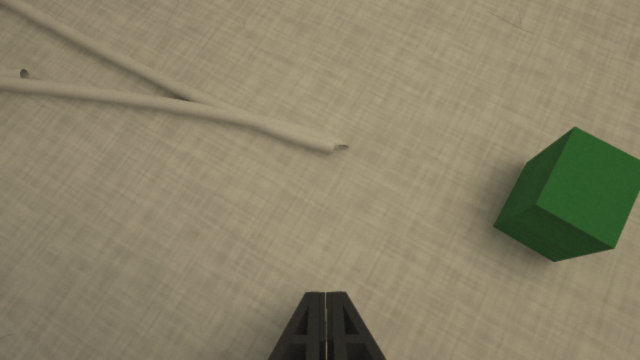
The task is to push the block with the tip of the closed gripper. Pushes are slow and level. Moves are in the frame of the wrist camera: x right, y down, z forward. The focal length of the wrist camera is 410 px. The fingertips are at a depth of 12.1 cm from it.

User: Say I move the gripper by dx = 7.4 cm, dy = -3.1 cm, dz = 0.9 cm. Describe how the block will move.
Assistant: It slides, and turns clockwise by about 10° (seen from above).

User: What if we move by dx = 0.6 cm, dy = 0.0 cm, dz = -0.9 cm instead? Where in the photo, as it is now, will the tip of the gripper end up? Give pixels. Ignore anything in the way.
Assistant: [346, 317]

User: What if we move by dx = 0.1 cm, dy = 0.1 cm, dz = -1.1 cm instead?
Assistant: [331, 325]

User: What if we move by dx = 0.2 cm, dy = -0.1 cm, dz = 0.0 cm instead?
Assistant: [333, 304]

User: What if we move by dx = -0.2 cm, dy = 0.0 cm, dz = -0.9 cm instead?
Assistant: [320, 317]
